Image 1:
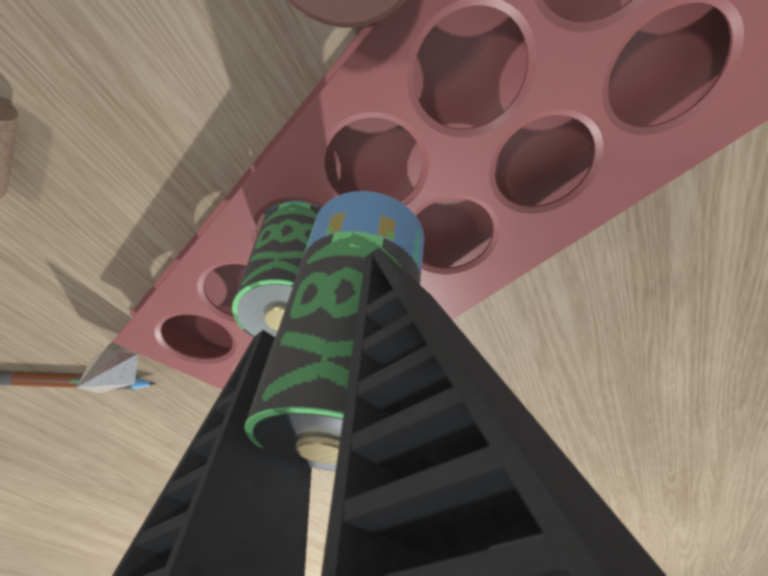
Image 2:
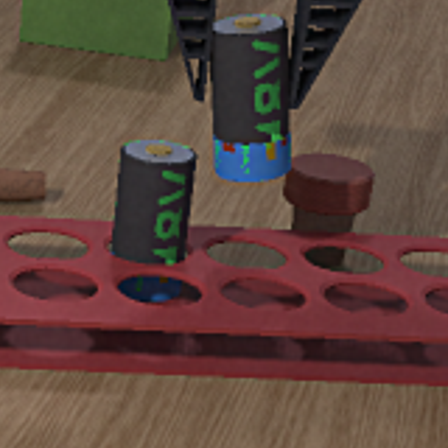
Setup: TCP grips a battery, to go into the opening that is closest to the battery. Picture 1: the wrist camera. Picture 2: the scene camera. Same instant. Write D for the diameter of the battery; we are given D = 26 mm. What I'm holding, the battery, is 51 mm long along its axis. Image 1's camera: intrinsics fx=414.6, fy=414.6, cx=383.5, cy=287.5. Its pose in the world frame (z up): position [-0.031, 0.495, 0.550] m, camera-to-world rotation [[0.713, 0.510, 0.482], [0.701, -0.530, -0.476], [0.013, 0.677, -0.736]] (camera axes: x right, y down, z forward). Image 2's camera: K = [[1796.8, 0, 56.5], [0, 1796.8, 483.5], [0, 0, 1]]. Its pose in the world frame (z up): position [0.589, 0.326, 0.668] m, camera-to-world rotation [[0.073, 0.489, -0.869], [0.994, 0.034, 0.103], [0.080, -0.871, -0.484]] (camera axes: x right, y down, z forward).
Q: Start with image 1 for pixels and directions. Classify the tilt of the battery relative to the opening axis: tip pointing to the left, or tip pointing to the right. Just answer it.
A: Right
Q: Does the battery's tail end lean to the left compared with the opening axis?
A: Yes
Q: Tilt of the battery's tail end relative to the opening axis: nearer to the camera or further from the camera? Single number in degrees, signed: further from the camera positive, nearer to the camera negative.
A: 7
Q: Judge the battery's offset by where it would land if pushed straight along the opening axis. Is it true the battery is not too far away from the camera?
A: No
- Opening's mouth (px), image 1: (373, 168)
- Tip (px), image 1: (369, 235)
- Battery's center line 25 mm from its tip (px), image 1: (351, 320)
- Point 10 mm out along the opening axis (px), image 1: (373, 185)
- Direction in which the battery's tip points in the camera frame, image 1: [0.11, -0.75, 0.65]
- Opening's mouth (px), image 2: (247, 252)
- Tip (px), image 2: (253, 169)
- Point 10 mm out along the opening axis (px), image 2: (250, 225)
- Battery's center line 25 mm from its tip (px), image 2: (250, 98)
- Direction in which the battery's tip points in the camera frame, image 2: [0.09, 0.87, 0.48]
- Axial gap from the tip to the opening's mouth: 30.3 mm
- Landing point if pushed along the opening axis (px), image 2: (241, 252)
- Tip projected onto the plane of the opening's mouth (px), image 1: (370, 174)
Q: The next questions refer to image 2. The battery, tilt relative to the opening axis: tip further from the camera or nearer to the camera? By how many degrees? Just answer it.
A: 1° further
